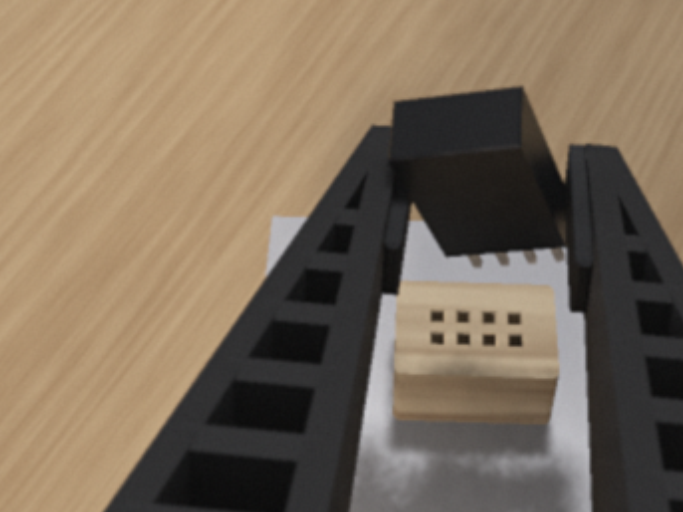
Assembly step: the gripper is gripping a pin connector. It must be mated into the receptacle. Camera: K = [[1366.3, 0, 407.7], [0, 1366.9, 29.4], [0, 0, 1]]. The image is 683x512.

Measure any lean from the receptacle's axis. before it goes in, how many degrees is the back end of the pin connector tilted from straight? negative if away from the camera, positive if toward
+10.7°
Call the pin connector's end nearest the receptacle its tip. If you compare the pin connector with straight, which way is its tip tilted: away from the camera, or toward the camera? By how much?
Away from the camera, 10.7 degrees
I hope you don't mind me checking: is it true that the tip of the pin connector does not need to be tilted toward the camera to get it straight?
No
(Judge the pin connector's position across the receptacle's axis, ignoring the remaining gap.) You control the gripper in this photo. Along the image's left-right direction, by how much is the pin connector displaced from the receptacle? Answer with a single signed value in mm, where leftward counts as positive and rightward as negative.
-4.3 mm
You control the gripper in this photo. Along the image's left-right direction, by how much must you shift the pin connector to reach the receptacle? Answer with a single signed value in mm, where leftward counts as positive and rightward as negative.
+4.3 mm
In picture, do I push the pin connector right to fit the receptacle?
No
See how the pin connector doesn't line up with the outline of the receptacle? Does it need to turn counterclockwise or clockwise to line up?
counterclockwise
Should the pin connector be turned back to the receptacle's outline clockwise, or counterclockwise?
counterclockwise
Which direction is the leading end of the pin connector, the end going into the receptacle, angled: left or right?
right
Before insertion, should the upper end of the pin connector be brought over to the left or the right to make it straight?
right
